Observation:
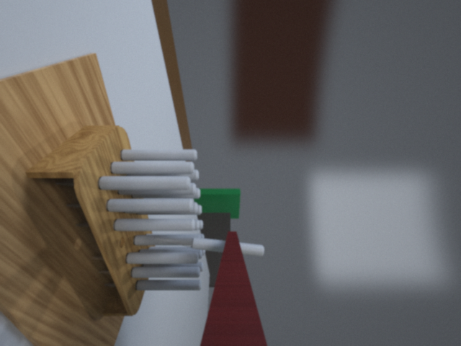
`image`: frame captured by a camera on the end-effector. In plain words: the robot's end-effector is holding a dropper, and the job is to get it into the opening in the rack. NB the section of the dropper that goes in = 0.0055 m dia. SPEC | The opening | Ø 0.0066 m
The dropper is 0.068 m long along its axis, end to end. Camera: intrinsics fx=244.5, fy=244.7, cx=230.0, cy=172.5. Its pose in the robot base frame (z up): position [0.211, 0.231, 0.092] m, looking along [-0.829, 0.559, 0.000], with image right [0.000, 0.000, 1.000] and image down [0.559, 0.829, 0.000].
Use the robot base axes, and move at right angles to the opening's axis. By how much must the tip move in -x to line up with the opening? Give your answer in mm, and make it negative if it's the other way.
-2.0
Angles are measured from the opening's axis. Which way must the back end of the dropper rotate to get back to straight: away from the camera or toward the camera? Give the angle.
Toward the camera, 6°
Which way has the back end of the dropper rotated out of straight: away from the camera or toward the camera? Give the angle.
Away from the camera, 6°
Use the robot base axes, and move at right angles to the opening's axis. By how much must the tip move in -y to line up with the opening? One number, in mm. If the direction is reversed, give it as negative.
-1.1
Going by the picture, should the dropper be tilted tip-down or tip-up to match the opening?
tip-down
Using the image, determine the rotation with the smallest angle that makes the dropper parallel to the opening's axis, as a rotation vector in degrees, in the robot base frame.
[9, -1, 0]
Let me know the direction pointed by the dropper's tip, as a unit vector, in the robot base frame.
[-0.01, -0.15, -0.99]
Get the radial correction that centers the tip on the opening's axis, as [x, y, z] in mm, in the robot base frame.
[2.0, 1.1, 0.0]
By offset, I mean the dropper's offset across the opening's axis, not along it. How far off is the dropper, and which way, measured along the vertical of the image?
2.2 mm toward the top
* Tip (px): (154, 238)
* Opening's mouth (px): (121, 242)
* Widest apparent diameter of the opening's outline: 11 px
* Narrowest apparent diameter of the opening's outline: 5 px
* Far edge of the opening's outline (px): (124, 242)
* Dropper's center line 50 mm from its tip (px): (234, 247)
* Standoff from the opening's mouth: 19.4 mm
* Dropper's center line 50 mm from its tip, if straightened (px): (235, 238)
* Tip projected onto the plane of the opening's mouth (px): (122, 238)
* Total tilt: 9 deg
